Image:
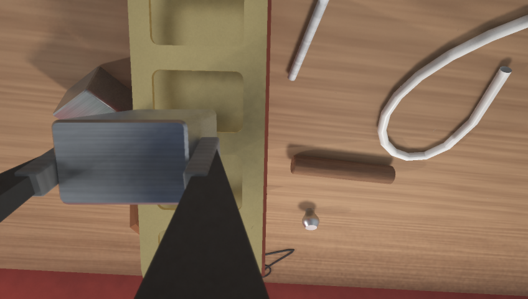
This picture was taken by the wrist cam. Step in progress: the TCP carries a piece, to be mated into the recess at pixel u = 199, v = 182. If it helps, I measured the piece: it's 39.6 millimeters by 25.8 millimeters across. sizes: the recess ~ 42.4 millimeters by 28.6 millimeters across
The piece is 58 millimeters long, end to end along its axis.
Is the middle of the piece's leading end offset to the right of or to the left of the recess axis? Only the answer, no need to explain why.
Left

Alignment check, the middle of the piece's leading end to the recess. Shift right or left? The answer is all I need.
Right

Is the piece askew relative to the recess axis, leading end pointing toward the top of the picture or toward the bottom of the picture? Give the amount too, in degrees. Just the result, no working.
0.0°

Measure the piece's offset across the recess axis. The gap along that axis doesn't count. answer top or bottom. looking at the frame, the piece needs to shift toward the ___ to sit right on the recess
bottom

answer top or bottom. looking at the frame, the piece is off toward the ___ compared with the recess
top
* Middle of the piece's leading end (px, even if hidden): [175, 136]
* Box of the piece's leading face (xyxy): [133, 111, 216, 161]
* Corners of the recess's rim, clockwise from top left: [154, 153], [242, 155], [242, 211], [156, 209]
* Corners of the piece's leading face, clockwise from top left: [133, 111], [214, 111], [216, 161], [137, 161]
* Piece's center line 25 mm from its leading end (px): [158, 145]
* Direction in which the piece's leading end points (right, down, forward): [0.00, -0.18, 0.98]
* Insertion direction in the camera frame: [0.00, -0.18, 0.98]
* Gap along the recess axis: 1.2 mm
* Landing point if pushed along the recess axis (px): [176, 136]
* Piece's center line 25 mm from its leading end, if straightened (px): [158, 145]
